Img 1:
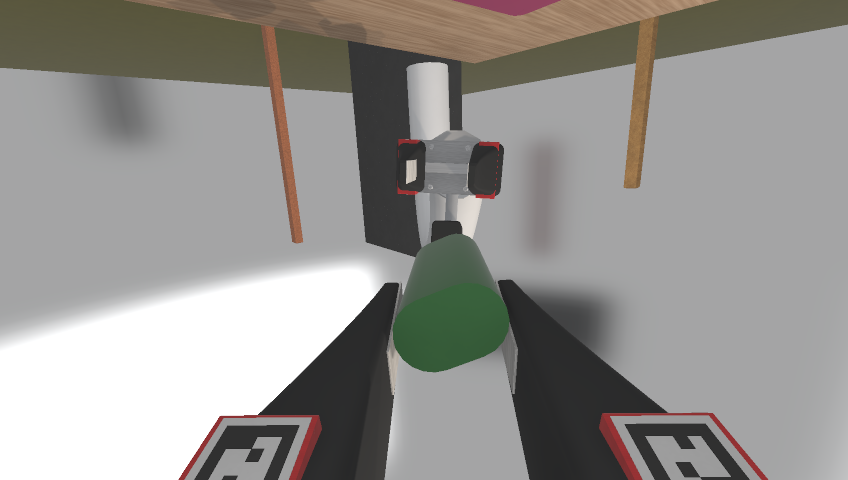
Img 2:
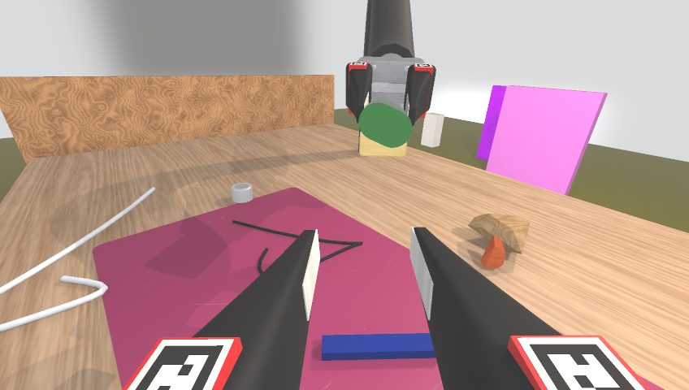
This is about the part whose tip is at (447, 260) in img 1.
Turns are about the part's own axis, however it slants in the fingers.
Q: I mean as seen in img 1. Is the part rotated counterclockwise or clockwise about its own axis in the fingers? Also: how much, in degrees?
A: counterclockwise, 21°
